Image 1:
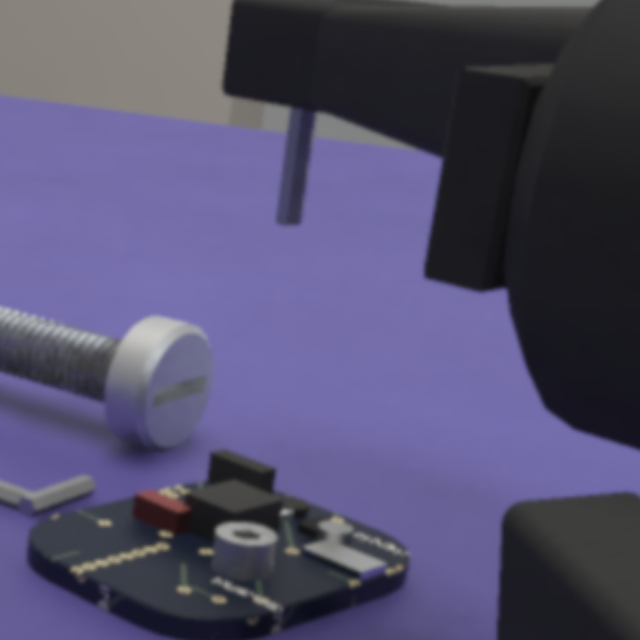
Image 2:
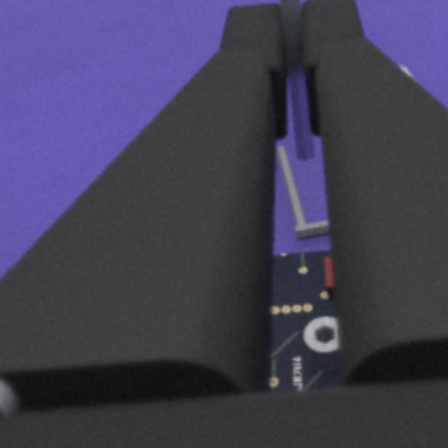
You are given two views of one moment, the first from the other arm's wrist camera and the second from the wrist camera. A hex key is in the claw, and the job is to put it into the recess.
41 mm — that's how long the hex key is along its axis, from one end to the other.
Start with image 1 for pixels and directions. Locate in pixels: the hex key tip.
(288, 224)
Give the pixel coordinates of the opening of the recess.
(246, 533)
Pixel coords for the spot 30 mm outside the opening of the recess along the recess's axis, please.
(275, 324)
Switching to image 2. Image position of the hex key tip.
(305, 155)
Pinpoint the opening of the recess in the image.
(324, 333)
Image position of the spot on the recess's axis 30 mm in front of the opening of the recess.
(312, 215)
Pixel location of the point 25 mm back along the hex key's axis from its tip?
(292, 27)
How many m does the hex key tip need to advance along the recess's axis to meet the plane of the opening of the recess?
0.0433 m
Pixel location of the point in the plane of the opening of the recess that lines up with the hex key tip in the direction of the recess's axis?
(324, 334)
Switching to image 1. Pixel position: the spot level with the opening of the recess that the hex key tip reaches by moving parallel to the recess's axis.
(246, 534)
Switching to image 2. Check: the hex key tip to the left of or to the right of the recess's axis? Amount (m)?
Left, 0.0001 m
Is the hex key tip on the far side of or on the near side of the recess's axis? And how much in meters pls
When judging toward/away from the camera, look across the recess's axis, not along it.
0.0000 m
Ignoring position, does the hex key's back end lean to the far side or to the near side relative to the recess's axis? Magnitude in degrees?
Far side, 0.2°
